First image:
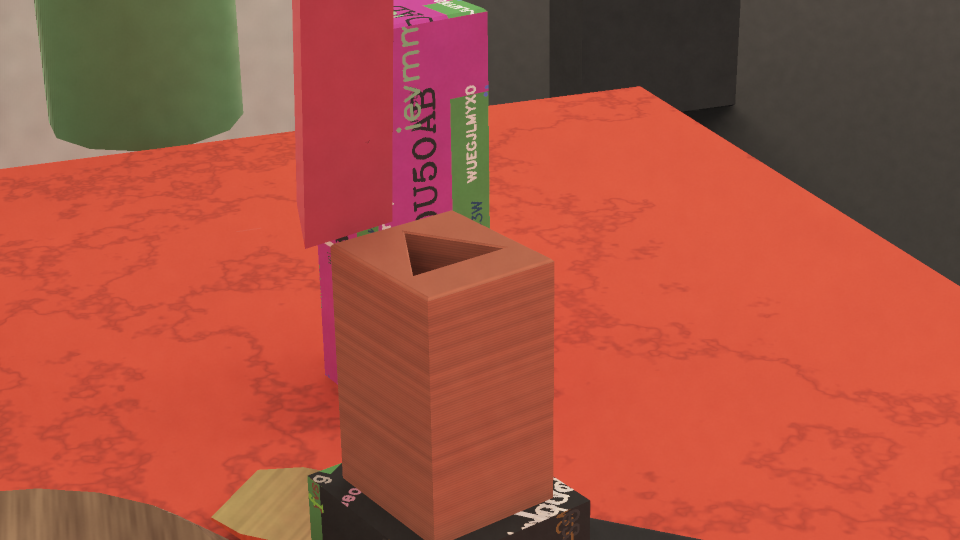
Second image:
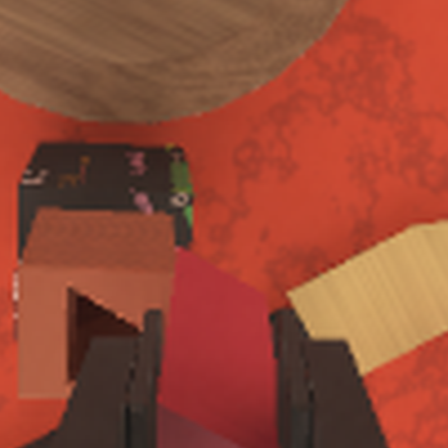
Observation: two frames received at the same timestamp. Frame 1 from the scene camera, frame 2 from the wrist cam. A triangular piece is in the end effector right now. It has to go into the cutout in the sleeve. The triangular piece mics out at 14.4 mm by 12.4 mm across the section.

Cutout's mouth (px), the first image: (440, 250)
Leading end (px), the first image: (331, 224)
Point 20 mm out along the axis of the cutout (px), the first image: (437, 104)
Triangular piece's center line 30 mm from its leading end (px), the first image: (328, 11)
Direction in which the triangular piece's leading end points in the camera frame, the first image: [-0.03, 0.89, 0.45]
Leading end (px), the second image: (207, 294)
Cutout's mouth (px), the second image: (97, 336)
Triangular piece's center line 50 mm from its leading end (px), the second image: (202, 438)
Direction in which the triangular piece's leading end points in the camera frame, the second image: [0.00, -0.31, 0.95]
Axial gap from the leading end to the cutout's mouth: 1 mm
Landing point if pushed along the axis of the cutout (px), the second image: (207, 293)
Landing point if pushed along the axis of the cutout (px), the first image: (331, 228)
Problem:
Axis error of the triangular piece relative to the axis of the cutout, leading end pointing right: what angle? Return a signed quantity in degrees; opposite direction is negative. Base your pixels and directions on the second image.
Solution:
4
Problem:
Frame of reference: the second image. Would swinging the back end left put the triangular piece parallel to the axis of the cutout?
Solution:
No
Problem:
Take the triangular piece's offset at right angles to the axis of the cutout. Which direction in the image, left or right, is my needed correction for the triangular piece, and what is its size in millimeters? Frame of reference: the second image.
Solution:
Left, 16 mm
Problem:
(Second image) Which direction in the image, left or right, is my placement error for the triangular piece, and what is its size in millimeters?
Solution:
Right, 16 mm
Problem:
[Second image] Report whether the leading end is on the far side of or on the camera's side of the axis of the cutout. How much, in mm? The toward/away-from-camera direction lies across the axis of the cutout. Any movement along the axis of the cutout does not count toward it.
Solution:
Camera's side, 6 mm
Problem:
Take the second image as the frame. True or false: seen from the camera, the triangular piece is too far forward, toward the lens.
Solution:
True
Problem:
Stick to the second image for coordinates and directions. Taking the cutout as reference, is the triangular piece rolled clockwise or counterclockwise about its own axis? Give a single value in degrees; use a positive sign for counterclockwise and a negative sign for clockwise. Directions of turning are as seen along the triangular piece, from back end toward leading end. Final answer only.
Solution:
3
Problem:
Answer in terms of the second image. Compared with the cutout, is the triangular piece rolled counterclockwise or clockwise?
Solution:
Counterclockwise
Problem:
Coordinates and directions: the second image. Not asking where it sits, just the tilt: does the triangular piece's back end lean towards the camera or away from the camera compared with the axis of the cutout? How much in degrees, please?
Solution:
0°
